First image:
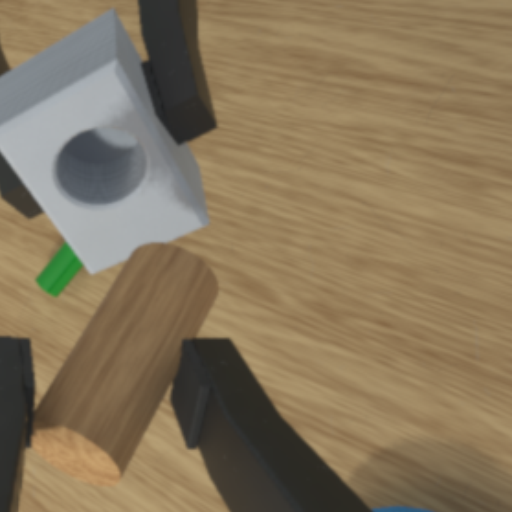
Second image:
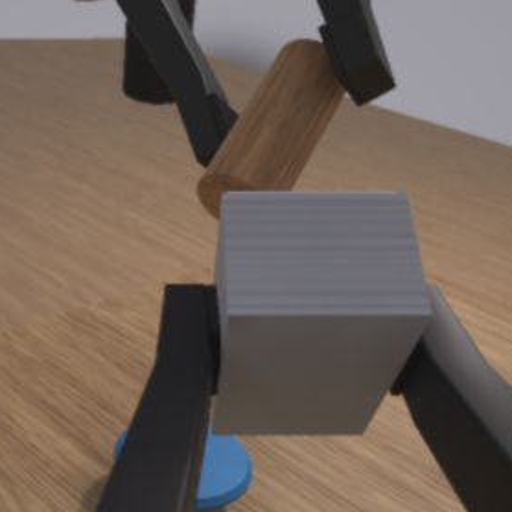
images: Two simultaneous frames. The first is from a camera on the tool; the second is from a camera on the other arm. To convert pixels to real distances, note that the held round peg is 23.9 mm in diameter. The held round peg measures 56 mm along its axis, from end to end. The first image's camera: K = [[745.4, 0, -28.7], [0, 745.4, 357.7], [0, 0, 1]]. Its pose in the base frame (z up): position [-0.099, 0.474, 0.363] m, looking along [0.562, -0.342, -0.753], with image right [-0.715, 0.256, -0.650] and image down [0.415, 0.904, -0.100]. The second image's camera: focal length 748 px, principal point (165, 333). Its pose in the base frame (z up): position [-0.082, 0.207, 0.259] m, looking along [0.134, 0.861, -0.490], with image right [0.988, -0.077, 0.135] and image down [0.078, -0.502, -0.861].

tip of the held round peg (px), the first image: (172, 277)
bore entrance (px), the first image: (100, 169)
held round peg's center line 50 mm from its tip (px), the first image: (82, 434)
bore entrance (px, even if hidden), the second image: (288, 257)
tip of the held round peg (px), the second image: (234, 204)
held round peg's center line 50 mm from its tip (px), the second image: (305, 83)
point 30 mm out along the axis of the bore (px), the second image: (278, 162)
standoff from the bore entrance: 31.6 mm
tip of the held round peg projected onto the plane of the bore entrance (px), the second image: (240, 299)
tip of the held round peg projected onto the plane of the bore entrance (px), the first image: (163, 202)
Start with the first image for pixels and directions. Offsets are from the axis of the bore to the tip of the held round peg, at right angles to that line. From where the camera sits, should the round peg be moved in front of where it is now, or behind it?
in front
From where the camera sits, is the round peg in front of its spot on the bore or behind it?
behind
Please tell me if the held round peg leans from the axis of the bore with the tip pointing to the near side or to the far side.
near side
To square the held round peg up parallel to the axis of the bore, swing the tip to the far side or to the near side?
far side
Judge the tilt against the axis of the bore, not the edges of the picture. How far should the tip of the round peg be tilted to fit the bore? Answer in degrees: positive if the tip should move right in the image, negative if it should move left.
-27.6°
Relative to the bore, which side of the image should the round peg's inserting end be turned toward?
Left
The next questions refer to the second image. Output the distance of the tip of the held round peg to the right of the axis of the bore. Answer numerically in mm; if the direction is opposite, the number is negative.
-12.6
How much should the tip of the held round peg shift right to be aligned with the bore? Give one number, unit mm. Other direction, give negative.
12.6
